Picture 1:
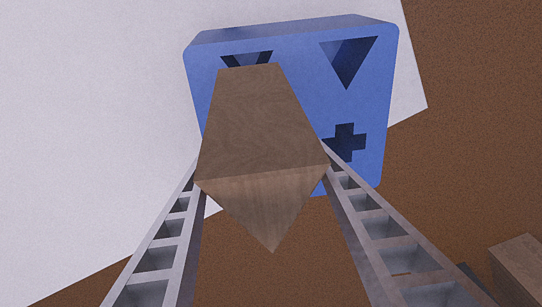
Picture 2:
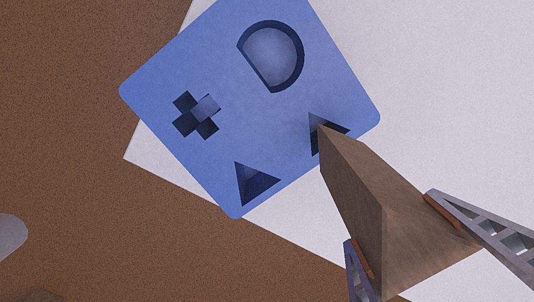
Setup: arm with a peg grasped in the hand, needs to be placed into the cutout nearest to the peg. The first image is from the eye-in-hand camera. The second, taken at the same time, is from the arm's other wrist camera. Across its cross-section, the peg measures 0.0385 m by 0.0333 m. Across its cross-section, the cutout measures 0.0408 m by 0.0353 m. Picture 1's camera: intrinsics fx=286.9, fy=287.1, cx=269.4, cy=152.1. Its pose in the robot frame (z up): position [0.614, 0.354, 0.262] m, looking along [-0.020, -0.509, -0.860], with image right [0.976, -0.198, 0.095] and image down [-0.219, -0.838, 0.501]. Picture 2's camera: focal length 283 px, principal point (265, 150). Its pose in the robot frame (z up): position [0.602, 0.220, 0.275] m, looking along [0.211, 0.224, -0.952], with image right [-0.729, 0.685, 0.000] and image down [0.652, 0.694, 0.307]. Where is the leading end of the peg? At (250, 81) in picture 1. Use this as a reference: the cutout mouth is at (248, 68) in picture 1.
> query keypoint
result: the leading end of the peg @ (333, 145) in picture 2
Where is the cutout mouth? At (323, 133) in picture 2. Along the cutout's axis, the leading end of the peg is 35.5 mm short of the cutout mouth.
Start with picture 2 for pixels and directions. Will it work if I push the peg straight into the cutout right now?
Yes. It's lined up and straight, so slide it straight in.
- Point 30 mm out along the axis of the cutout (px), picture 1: (250, 79)
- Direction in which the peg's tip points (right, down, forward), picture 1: [-0.10, -0.50, 0.86]
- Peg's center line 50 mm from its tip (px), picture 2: (352, 170)
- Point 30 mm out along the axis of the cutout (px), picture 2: (331, 143)
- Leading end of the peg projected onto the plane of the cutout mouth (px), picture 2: (323, 133)
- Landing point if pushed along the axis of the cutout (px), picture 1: (248, 68)
